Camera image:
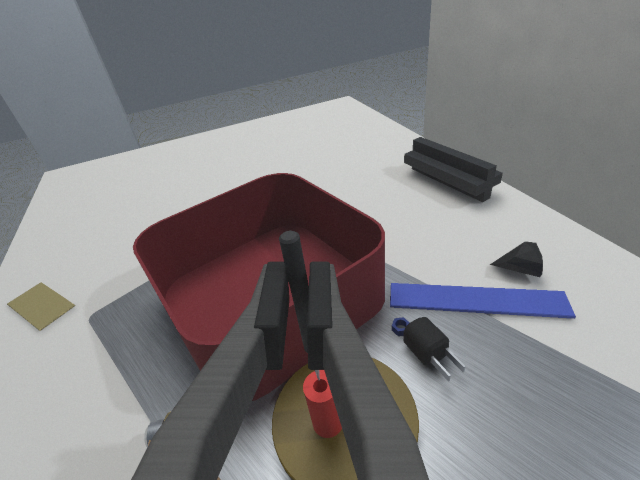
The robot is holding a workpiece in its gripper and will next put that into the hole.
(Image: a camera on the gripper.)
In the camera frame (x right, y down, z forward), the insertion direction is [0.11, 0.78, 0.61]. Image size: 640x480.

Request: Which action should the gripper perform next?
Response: It's lined up and straight, so push it straight in.

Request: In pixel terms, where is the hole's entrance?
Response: [320, 385]

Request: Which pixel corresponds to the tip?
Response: [318, 379]

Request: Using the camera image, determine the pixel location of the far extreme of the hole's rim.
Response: [318, 379]

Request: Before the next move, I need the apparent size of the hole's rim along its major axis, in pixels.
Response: 14 px

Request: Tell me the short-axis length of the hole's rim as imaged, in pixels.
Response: 13 px

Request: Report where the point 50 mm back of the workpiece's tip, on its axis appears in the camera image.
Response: [306, 321]

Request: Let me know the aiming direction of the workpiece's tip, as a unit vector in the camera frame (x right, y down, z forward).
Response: [0.11, 0.78, 0.61]

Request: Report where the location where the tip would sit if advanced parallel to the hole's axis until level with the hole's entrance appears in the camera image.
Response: [320, 385]

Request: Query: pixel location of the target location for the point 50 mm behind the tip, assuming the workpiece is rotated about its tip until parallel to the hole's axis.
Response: [306, 321]
